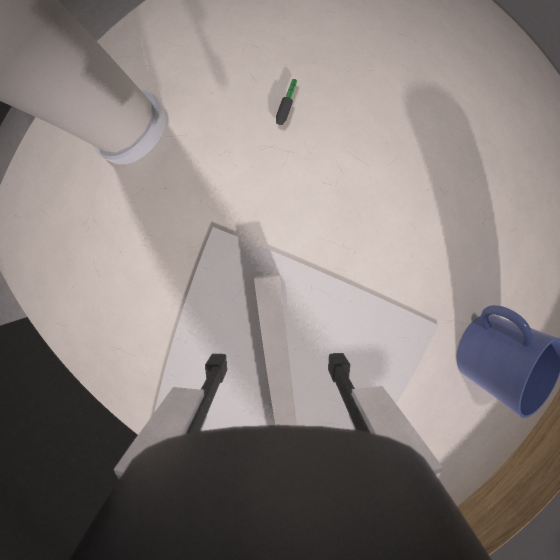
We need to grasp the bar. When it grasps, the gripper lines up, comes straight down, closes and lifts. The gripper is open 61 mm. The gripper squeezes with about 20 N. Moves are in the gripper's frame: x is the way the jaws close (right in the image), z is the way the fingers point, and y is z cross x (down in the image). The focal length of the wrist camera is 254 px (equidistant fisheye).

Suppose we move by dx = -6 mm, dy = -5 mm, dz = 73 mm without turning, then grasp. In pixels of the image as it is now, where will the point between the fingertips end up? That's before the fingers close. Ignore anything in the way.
(270, 322)

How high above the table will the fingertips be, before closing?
28 mm

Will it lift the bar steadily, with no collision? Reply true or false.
false

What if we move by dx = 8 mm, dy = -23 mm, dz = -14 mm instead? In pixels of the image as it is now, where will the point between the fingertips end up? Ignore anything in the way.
(292, 334)

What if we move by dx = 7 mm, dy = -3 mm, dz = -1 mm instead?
(290, 359)
